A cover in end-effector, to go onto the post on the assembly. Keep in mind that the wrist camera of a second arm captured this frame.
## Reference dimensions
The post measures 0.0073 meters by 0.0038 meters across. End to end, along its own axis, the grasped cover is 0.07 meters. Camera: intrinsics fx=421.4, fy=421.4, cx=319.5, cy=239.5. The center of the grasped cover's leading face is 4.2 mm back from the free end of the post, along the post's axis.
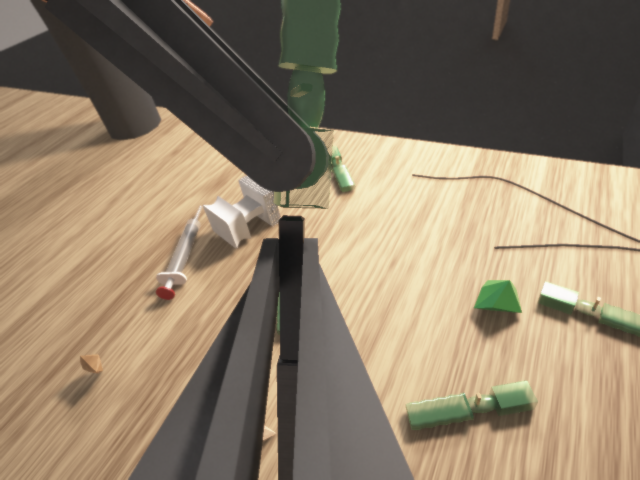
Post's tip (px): (291, 216)
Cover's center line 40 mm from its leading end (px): (308, 52)
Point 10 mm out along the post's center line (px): (291, 181)
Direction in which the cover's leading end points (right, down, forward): [-0.06, 0.98, 0.17]
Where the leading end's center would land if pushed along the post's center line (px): (300, 221)
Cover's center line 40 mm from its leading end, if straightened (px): (301, 48)

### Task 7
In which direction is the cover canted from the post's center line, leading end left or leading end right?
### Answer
Left

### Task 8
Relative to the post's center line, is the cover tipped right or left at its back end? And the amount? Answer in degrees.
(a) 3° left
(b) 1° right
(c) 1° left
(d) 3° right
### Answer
d

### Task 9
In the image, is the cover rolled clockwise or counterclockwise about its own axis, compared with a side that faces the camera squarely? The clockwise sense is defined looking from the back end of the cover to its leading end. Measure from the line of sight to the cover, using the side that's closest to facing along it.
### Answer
Counterclockwise

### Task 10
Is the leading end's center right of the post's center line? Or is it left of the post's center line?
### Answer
Right

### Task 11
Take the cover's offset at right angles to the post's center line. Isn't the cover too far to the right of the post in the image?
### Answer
Yes

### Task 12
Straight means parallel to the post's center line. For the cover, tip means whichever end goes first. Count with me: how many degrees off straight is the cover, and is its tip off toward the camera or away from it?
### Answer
7 degrees, toward the camera.

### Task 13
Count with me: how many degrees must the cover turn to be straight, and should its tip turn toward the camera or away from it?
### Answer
7 degrees, away from the camera.

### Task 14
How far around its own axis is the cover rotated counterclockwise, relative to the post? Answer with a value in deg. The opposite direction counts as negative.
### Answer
+22

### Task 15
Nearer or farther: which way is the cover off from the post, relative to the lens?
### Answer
Nearer

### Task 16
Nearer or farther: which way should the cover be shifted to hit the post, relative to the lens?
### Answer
Farther

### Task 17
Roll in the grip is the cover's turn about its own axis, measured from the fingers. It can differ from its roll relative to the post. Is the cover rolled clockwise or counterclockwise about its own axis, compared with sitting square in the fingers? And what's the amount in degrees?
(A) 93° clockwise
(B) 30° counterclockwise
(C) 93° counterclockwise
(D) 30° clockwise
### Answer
B
